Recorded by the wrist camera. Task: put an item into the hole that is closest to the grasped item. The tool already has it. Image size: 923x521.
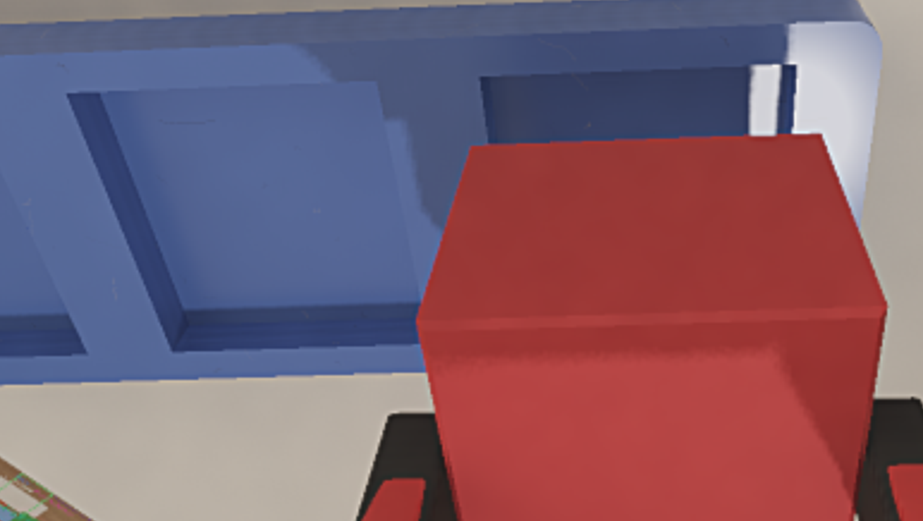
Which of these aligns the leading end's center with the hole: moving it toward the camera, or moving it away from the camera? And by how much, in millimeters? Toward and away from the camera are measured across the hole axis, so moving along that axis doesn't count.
0.0 mm
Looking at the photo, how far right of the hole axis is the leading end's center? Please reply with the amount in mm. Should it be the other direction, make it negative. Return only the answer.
0.9
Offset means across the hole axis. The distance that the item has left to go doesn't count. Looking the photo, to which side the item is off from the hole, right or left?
Right
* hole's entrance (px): (642, 216)
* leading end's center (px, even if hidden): (649, 288)
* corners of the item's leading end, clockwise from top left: (478, 148), (814, 136), (790, 404), (515, 412)
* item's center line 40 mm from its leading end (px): (653, 450)
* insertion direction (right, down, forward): [0.00, -0.64, 0.77]
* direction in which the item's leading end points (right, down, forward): [0.01, -0.64, 0.77]
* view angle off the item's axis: 31 degrees
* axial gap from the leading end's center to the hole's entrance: 25.1 mm
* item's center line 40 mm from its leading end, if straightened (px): (654, 450)
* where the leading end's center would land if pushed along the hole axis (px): (647, 216)
